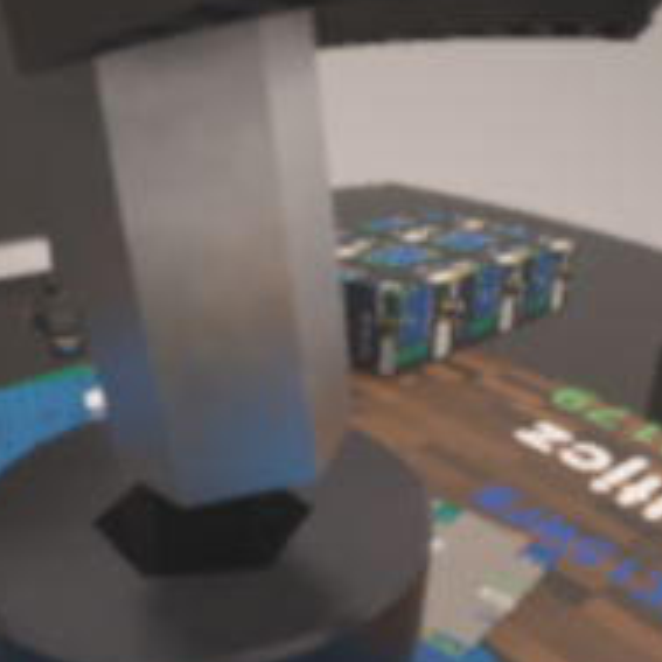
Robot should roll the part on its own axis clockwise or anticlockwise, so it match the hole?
clockwise
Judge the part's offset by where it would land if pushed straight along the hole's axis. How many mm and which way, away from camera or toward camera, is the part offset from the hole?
3.6 mm toward the camera.
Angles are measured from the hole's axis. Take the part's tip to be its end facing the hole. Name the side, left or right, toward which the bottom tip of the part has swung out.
right
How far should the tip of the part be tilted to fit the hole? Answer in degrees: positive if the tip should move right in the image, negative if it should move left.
-7°
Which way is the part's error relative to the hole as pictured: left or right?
Right
